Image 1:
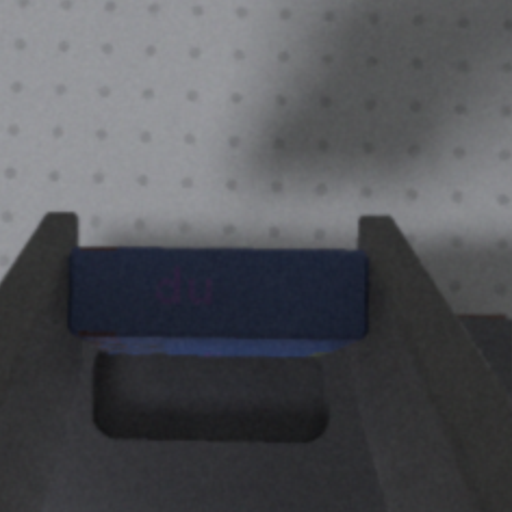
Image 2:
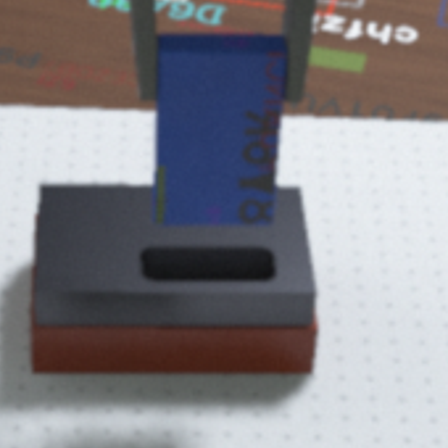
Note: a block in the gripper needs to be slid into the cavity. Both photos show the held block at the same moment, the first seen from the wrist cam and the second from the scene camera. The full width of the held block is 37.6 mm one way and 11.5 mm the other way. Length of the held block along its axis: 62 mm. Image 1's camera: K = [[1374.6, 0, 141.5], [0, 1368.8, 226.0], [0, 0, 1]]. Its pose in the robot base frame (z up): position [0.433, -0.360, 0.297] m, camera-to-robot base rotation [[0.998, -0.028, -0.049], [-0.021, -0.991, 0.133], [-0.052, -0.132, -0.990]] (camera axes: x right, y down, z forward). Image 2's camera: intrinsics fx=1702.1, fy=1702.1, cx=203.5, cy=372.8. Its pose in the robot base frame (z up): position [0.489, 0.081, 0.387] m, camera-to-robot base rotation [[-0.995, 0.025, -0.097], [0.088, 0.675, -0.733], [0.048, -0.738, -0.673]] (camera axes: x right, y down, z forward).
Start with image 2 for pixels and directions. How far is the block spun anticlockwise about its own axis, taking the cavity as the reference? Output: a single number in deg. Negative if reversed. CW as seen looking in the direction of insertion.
0.0

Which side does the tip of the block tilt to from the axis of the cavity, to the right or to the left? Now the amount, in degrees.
0.5 deg right

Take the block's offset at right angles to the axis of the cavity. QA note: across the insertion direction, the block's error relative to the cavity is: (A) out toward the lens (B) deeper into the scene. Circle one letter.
A

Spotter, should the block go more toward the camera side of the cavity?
No

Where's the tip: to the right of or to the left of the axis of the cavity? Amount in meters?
0.000 m
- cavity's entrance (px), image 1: (210,391)
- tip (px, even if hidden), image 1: (213,321)
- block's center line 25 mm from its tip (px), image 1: (215,311)
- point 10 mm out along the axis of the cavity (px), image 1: (210,390)
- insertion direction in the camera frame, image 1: [0.05, 0.13, 0.99]
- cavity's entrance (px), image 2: (208,263)
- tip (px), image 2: (212,215)
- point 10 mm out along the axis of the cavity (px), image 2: (209,240)
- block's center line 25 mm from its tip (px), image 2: (216,149)
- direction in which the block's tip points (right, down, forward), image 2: [-0.04, 0.74, 0.67]
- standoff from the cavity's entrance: 0.029 m
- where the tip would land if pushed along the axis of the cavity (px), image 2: (208,285)
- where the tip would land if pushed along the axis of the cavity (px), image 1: (214,331)

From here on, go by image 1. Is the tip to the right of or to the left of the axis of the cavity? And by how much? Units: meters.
0.001 m right

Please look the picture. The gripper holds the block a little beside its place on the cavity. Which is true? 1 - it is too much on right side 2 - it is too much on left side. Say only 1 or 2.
1
